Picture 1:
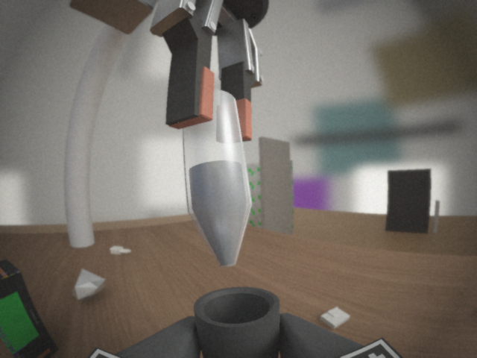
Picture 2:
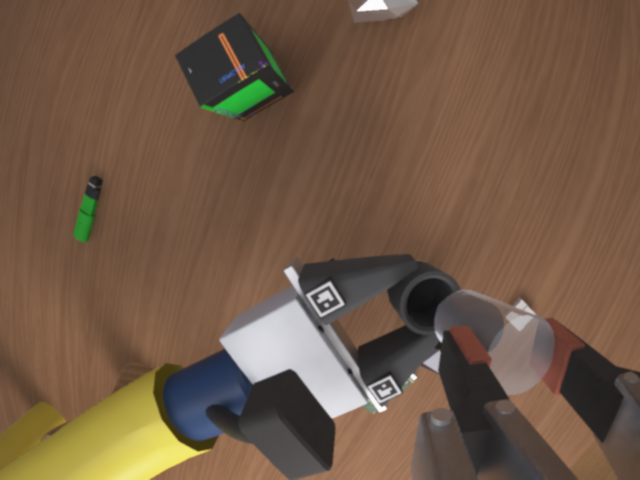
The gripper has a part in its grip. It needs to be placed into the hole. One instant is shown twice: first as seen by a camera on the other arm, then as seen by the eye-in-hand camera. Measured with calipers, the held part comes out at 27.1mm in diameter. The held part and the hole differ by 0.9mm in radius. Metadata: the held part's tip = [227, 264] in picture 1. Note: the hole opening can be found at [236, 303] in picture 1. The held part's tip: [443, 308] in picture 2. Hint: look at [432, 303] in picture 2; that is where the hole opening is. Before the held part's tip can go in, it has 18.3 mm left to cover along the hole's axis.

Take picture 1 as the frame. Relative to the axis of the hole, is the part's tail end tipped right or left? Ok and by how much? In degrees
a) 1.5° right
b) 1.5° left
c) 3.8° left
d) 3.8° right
c
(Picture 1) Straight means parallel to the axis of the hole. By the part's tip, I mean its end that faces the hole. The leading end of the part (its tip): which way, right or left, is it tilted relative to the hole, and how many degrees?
Right, 3.8°
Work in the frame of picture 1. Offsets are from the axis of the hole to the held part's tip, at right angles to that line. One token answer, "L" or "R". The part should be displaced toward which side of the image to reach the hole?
R
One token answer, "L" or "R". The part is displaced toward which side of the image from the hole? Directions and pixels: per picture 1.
L
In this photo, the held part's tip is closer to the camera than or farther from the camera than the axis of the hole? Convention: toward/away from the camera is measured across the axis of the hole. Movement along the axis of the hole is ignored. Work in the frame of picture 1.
Farther
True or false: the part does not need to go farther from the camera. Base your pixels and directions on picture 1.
True
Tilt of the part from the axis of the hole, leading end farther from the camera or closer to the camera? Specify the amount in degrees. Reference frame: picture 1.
2.7° closer
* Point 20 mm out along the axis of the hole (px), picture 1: [233, 261]
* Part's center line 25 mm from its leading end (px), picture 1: [219, 206]
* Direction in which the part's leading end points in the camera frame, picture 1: [0.13, 0.97, -0.20]
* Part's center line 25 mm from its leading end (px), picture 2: [463, 320]
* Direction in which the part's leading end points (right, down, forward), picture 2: [-0.02, 0.01, 1.00]
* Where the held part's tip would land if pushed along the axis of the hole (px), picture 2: [432, 298]
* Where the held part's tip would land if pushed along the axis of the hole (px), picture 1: [230, 301]
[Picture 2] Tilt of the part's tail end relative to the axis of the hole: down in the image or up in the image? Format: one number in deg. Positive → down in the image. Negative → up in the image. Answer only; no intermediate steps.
-4.7
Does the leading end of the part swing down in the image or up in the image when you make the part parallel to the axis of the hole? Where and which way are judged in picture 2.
Up
